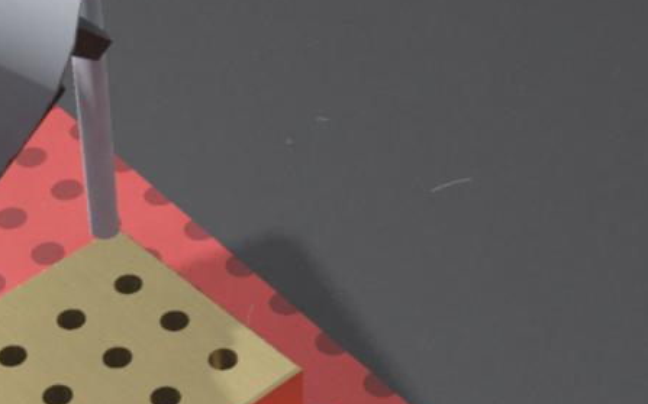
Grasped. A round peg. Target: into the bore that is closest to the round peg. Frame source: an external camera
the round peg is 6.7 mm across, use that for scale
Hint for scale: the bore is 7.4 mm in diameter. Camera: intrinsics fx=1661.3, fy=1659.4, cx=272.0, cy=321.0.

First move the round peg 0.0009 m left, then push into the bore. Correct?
Yes. It's already straight, so go ahead.
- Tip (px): [104, 229]
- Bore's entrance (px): [117, 357]
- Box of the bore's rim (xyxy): [102, 346, 132, 368]
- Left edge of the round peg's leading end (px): [89, 230]
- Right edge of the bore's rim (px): [132, 355]
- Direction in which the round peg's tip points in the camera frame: [-0.01, 0.69, 0.73]
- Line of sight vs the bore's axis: 44 deg
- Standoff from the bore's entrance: 0.0411 m
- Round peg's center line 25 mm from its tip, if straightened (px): [93, 141]
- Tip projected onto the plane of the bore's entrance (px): [120, 356]
